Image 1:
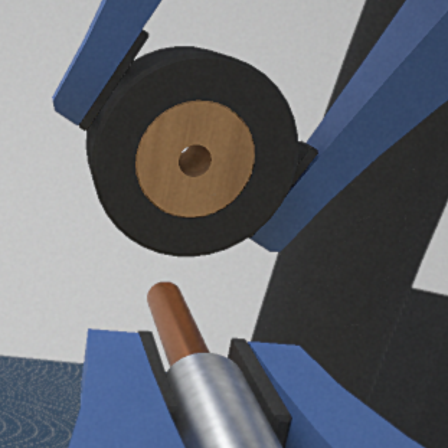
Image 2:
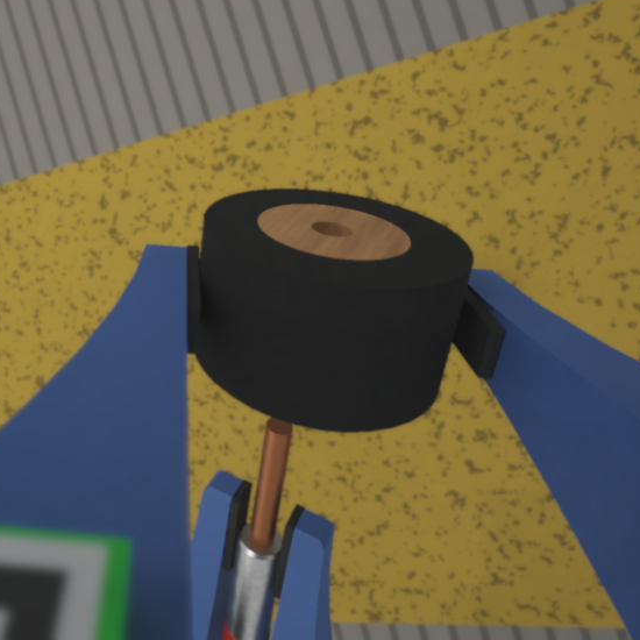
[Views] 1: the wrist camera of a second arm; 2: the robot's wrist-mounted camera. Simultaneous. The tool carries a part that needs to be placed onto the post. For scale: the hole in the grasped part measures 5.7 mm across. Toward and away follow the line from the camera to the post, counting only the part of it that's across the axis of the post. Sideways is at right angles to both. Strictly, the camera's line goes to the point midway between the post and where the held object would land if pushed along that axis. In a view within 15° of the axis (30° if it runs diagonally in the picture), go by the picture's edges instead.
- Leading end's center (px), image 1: (195, 161)
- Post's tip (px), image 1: (164, 297)
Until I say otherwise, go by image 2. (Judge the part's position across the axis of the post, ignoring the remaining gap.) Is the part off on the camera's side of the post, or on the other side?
the camera's side
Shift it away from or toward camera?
Away
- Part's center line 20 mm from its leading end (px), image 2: (331, 233)
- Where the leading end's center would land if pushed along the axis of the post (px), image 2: (286, 493)
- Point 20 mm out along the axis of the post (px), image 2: (294, 335)
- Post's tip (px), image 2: (279, 425)
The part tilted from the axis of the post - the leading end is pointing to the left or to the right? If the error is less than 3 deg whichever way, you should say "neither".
neither
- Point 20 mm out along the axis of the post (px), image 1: (147, 255)
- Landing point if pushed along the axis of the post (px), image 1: (230, 198)
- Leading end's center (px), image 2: (310, 355)
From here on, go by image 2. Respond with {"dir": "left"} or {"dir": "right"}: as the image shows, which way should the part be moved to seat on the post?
{"dir": "left"}
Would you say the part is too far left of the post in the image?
No
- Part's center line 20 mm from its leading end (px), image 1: (176, 141)
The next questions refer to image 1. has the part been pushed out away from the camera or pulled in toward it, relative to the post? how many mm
pulled in toward the camera, 8 mm
